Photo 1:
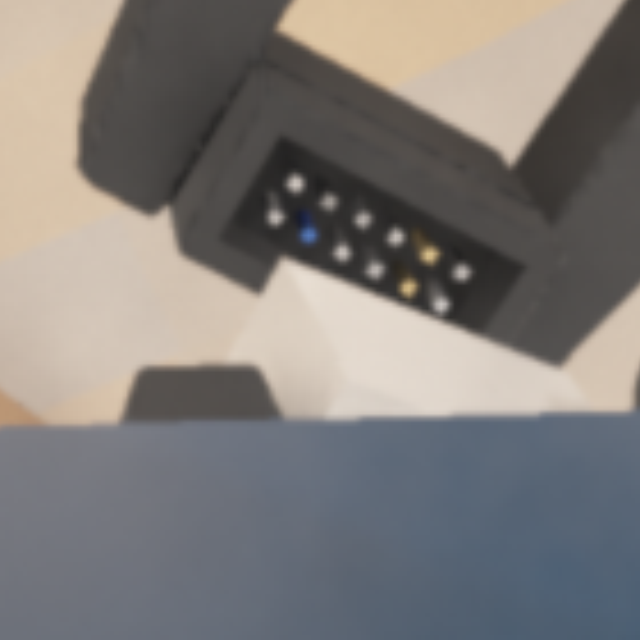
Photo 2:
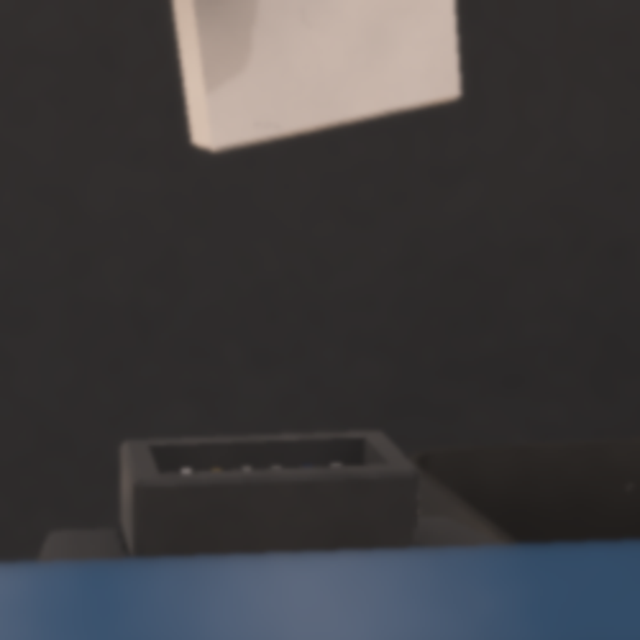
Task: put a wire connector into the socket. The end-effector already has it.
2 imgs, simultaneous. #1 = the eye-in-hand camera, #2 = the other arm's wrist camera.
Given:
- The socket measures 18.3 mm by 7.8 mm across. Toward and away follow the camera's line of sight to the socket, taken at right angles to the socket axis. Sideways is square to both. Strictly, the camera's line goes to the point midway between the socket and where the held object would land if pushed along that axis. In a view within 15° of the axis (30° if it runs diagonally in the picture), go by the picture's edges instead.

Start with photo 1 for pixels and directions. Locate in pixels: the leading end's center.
[391, 373]
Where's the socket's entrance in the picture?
[372, 252]
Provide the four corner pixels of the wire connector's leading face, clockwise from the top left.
[281, 255], [564, 370], [494, 483], [214, 376]
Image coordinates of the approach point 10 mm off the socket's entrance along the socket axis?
[395, 305]
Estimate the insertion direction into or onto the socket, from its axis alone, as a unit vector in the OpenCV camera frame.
[0.00, -0.43, 0.90]
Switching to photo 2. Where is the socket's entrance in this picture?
[265, 454]
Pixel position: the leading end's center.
[321, 123]
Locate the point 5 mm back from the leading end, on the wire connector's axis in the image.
[314, 52]
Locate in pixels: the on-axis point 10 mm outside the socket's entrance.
[270, 332]
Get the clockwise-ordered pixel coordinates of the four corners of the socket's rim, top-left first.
[148, 445], [365, 437], [390, 464], [158, 473]
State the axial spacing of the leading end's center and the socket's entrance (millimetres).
25.5 mm
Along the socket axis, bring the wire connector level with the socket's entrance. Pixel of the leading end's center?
[303, 453]
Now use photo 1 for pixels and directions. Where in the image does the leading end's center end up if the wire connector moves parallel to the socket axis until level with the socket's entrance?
[332, 227]
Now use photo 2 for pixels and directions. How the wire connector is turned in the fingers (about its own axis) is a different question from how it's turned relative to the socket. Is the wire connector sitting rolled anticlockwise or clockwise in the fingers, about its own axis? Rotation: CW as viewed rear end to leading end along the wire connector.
clockwise
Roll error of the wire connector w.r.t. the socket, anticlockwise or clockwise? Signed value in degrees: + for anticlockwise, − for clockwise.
3
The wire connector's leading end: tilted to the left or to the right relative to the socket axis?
right
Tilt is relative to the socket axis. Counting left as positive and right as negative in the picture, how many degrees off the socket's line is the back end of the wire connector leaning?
9°
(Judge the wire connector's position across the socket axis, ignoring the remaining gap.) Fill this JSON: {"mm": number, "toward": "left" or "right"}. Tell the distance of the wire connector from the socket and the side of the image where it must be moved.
{"mm": 3.1, "toward": "left"}
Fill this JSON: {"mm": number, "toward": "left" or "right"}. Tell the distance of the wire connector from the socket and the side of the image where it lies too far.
{"mm": 3.1, "toward": "right"}
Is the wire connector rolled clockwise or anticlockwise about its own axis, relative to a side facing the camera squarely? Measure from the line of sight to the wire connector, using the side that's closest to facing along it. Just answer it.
anticlockwise
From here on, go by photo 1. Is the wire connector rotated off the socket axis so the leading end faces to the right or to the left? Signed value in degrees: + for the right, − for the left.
-5
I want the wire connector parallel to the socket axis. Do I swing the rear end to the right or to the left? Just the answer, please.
left
